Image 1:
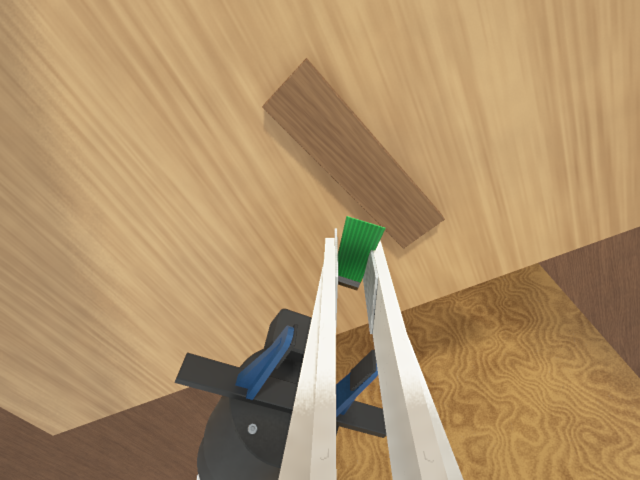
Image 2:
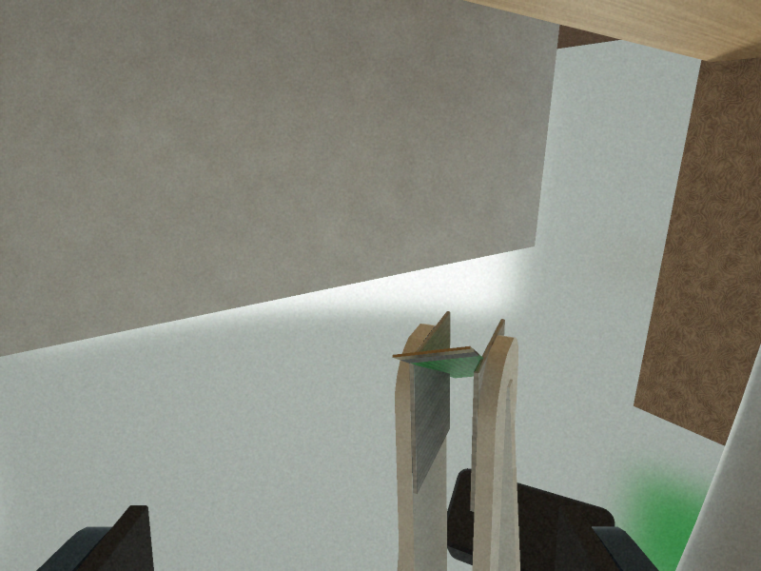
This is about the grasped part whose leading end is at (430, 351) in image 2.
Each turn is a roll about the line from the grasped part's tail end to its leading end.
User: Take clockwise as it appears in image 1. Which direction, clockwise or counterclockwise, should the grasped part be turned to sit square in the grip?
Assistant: Counterclockwise
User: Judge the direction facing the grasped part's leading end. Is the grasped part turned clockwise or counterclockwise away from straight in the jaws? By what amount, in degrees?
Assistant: 16° counterclockwise
